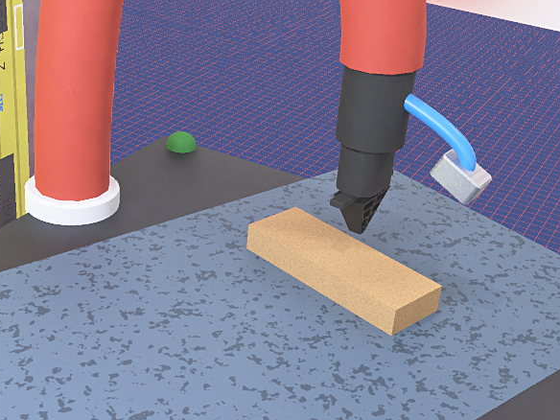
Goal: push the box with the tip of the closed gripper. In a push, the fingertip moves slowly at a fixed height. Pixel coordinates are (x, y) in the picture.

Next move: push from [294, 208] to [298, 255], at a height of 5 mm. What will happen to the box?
It slides, and turns counterclockwise by about 30° (seen from above).
